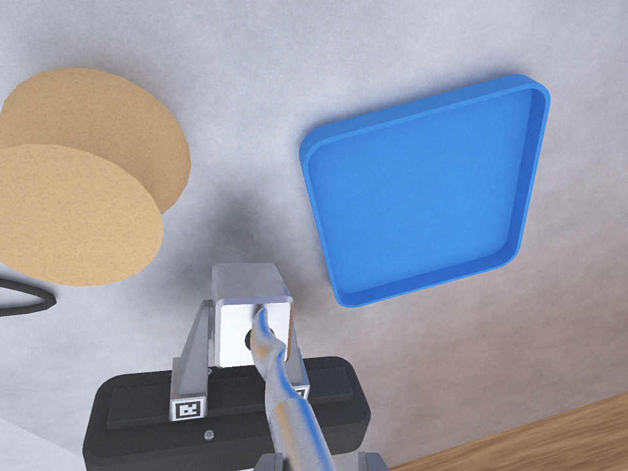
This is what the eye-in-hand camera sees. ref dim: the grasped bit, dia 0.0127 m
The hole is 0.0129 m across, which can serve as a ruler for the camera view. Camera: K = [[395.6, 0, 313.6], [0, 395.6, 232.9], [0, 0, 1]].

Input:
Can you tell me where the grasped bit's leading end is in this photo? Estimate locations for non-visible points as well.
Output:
[259, 321]
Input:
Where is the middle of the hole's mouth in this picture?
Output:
[260, 339]
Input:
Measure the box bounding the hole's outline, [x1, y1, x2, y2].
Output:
[244, 325, 275, 352]
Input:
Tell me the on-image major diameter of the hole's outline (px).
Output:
31
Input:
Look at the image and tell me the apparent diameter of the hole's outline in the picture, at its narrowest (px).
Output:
26
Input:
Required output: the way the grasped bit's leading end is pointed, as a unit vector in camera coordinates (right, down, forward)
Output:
[-0.28, -0.28, 0.92]
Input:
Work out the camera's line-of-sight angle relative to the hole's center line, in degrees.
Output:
31
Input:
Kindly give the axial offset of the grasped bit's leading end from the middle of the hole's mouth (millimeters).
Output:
4
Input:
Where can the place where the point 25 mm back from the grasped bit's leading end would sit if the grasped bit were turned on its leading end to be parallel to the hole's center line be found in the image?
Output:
[270, 355]
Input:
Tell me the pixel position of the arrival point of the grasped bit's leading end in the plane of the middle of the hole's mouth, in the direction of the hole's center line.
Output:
[258, 317]
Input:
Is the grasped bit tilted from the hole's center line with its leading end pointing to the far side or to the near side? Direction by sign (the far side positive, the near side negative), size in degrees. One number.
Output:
-1
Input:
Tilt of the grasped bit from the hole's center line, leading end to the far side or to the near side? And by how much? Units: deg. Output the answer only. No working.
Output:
1° to the near side
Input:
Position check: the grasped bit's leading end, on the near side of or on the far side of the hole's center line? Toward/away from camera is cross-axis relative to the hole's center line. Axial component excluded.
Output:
near side
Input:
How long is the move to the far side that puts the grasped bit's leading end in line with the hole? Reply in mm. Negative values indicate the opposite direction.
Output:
+10
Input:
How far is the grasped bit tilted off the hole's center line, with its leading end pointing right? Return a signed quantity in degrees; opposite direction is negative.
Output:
0
